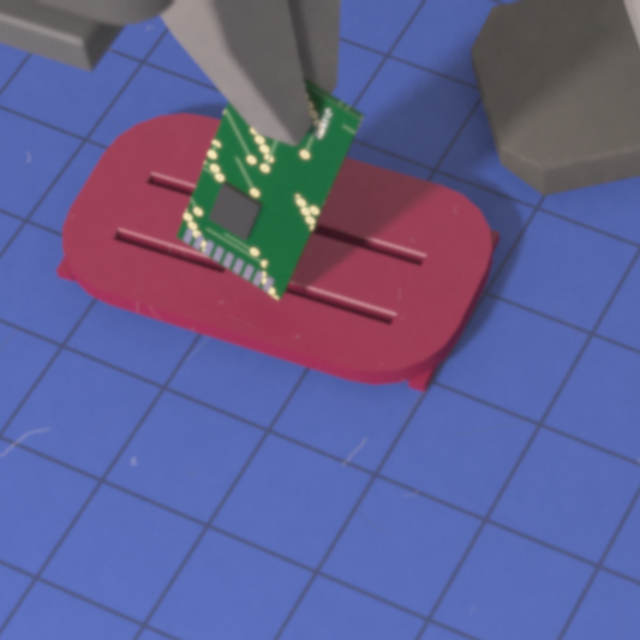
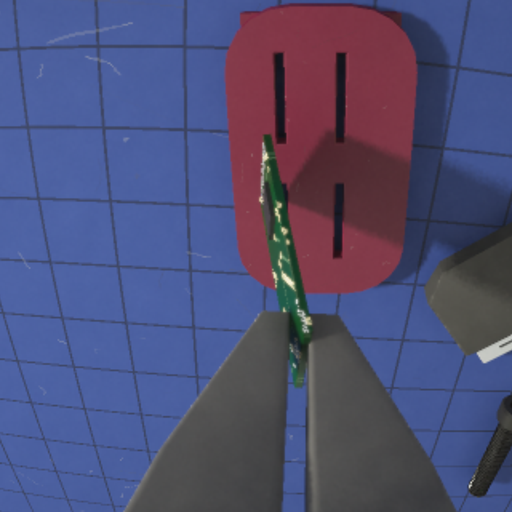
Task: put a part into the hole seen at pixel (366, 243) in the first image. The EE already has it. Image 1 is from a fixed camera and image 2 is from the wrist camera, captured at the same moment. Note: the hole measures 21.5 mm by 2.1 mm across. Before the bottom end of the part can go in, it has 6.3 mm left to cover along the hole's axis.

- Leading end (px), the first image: [229, 266]
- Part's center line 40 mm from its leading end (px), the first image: [292, 116]
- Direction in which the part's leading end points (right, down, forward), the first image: [-0.33, 0.58, 0.75]
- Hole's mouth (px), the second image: [338, 222]
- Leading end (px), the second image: [265, 169]
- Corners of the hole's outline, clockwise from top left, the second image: [335, 183], [344, 183], [342, 259], [333, 259]
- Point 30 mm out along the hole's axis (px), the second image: [343, 298]
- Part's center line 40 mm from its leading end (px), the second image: [294, 322]
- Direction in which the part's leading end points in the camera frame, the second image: [-0.19, -0.81, 0.55]
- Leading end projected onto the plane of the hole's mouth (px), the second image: [267, 157]
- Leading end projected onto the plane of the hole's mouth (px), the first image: [234, 288]

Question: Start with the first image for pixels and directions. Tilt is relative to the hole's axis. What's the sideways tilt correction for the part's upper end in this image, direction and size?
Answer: Left, 21.5°

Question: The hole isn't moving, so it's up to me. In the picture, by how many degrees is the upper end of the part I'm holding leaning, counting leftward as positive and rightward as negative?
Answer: -21.5°

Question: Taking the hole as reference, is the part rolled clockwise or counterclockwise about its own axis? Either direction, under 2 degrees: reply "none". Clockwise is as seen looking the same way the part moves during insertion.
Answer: Clockwise

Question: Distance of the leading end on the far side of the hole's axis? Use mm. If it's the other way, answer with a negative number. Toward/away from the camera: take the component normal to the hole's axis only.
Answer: -4.9

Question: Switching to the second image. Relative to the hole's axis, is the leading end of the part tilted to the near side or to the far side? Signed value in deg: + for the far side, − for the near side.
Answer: -18.4
